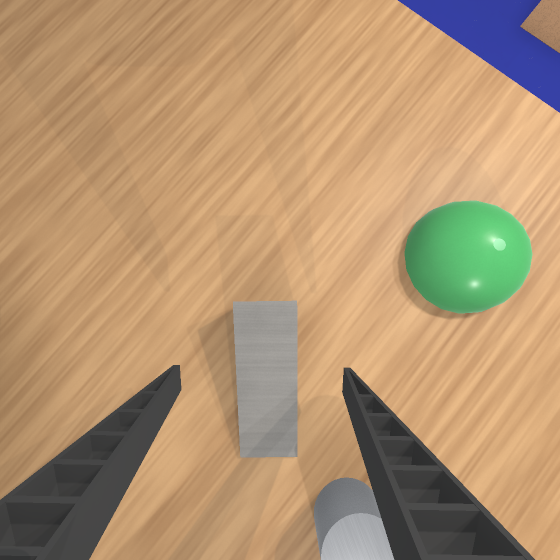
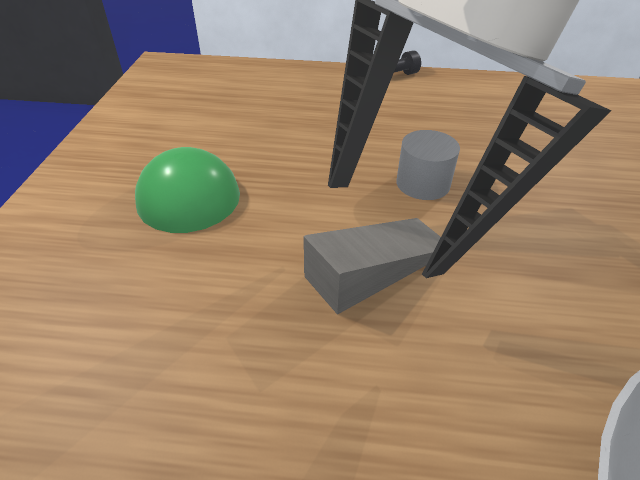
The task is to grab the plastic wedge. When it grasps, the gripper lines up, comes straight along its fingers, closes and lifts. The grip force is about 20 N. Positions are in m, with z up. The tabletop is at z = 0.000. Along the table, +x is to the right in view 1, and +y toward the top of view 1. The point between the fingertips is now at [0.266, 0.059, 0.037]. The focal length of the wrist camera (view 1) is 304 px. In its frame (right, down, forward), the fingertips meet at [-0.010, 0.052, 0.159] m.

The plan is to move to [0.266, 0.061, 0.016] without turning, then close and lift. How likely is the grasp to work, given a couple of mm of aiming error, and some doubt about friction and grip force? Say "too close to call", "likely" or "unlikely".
likely

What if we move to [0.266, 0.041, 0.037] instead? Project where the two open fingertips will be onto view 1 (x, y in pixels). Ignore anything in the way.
[179, 411] and [343, 414]
